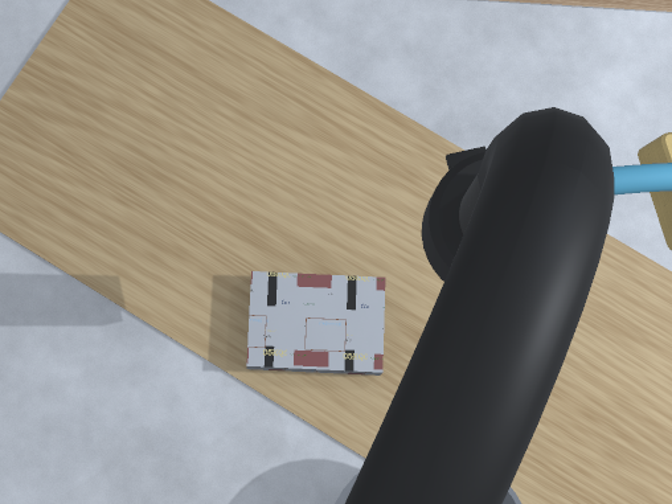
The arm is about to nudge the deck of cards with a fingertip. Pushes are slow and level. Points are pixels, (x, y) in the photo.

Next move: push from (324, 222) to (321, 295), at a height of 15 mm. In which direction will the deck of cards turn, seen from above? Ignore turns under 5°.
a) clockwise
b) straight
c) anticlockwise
b
